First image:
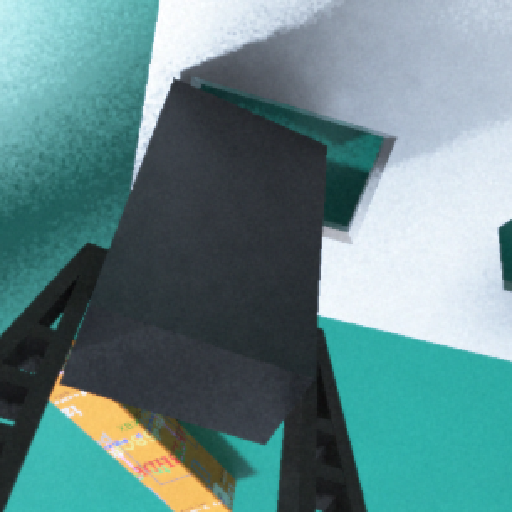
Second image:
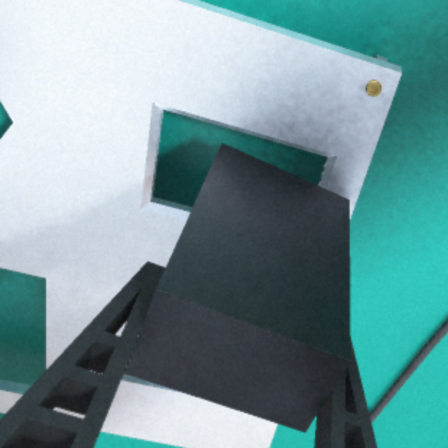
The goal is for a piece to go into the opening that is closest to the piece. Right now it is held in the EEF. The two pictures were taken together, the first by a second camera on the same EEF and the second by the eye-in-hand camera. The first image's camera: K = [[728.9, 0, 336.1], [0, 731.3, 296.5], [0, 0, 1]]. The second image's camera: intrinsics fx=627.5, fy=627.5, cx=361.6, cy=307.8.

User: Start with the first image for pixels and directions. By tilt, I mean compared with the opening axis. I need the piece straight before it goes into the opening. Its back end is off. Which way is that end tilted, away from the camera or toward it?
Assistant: Away from the camera.
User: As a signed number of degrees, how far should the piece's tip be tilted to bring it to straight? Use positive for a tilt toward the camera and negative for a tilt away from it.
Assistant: -4°
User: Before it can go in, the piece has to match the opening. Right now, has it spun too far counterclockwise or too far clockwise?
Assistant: clockwise
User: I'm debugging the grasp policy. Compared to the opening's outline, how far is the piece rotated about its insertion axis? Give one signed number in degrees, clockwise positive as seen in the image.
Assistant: 9°
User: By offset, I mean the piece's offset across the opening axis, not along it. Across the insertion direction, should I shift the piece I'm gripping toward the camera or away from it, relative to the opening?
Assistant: I should shift it away from the camera.
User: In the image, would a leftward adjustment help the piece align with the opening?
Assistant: No
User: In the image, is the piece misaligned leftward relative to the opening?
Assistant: Yes
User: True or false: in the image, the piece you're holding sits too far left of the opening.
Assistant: True
